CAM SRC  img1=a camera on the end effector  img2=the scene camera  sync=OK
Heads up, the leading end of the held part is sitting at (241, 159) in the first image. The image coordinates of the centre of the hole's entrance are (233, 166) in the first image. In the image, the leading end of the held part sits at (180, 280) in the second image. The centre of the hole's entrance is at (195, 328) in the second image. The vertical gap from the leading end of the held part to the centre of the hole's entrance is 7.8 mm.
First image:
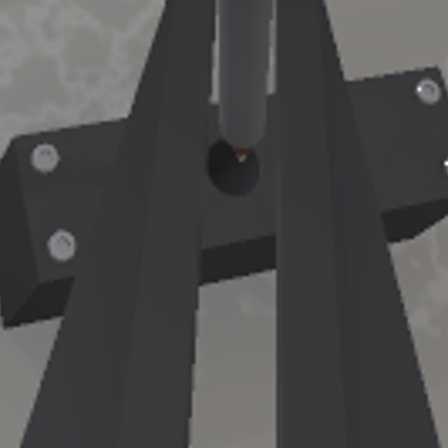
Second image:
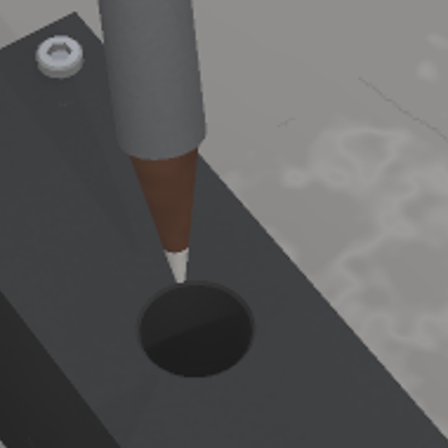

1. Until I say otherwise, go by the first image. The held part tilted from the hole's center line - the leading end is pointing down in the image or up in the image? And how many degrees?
Down, 1 deg
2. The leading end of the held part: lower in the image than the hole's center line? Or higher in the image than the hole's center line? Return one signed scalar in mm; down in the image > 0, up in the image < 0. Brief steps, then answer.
Leading end at (241, 159), hole at (233, 166)
Gap along the axis ≈ 7.8 mm
Pushed straight in, it lands at (229, 171)
Its miss has a component of 5.6 px down in the image
Scale that way ≈ 4.93 px/mm
Offset = 5.6 / 4.93 = 1.1 mm
Final answer: 1.1
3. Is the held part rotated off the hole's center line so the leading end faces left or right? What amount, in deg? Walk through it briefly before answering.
Leading end at (241, 159)
50 mm back along its center line: (244, 54)
If it were straight, that would be at (332, 64)
The difference has a component of 83.2 px left
At about 5.41 px/mm, that's 83.2 / 5.41 = 15.4 mm
Its rear end leans asin(15.4 / 50) = 18° that way, so its leading end points right
Final answer: Right, 18 deg
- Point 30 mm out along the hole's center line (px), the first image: (283, 115)
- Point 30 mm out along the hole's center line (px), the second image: (190, 147)
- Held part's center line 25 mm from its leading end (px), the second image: (153, 72)
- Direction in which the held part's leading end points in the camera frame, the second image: [0.10, 0.80, 0.59]
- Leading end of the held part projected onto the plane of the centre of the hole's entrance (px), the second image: (182, 324)
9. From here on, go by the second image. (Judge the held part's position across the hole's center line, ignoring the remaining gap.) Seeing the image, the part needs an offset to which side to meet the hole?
The right
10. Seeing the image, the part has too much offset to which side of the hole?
The left
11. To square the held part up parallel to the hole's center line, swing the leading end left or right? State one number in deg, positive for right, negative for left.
-4
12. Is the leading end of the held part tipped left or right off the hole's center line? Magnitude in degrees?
Right, 4 deg
